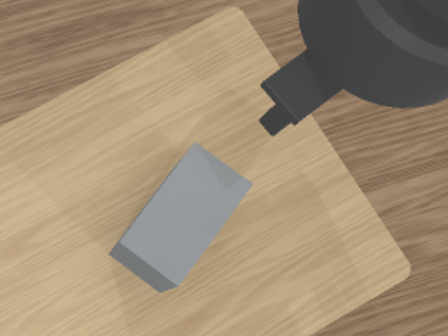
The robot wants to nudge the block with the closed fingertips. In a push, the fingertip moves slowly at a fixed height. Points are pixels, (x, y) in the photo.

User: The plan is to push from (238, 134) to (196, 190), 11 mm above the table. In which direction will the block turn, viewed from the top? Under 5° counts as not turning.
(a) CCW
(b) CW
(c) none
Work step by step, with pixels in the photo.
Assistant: In the photo, it goes mostly down.
The center of mass is at (176, 221). Projected to the push's height, it's at (170, 225).
The push's line passes through the center of mass.
Pushing down, through the center of mass, slides it with almost no turn.
Answer: c
